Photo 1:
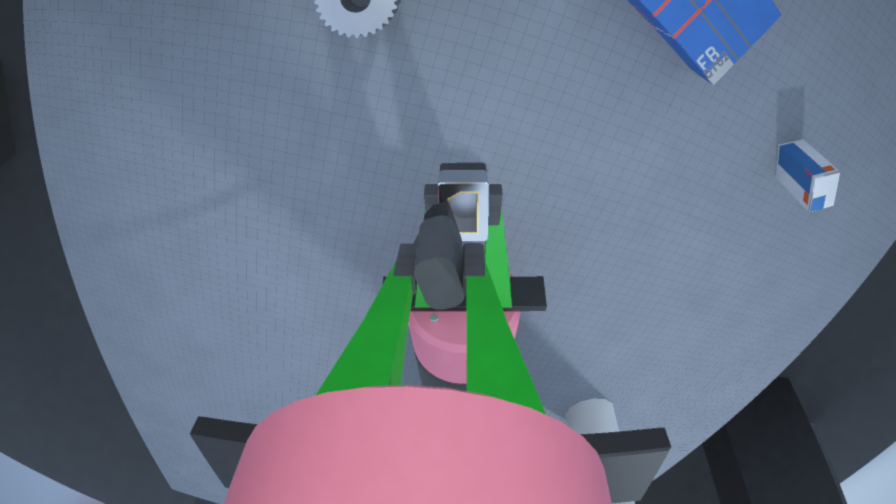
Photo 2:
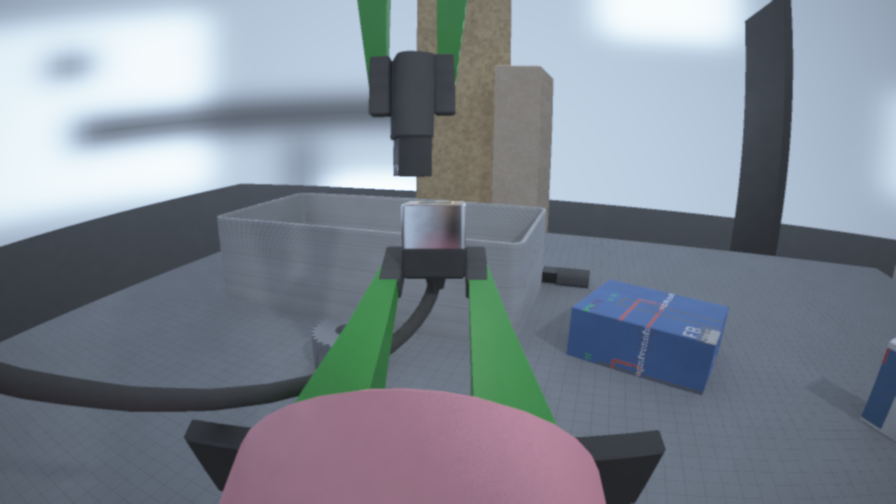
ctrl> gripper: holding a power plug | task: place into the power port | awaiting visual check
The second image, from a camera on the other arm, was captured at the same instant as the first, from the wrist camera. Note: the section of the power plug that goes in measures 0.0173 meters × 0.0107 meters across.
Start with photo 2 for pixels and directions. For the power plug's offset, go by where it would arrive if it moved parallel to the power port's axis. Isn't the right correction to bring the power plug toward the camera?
Yes
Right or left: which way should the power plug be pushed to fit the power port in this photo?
It should be pushed to the right.
